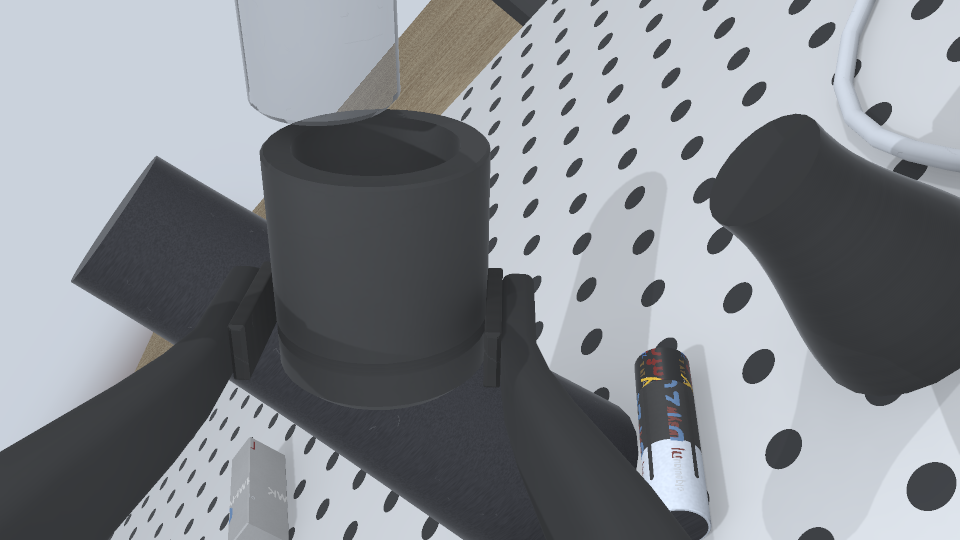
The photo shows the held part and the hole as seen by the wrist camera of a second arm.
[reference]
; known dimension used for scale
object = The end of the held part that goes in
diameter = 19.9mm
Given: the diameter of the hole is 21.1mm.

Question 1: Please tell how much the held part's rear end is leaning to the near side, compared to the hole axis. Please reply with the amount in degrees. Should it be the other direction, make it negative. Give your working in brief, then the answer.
Tip at (325, 99)
10 mm back along its center line: (318, 24)
If it were straight, that would be at (320, 23)
The difference has a component of 1.2 px to the near side
At about 1.83 px/mm, that's 1.2 / 1.83 = 0.7 mm
Its rear end leans asin(0.7 / 10) = 4° that way, so its tip points to the far side
Final answer: 4
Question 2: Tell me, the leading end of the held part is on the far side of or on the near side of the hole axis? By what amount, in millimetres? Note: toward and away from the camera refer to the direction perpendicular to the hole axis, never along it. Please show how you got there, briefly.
Tip at (325, 99), hole at (376, 144)
Gap along the axis ≈ 2.5 mm
Pushed straight in, it lands at (326, 117)
Its miss has a component of 28.3 px to the far side
Scale that way ≈ 2.58 px/mm
Offset = 28.3 / 2.58 = 11.0 mm
Final answer: 11.0 mm to the far side
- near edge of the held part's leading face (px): (325, 125)
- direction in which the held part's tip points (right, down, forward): [-0.01, 0.85, 0.53]
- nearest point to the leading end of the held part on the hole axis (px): (375, 125)
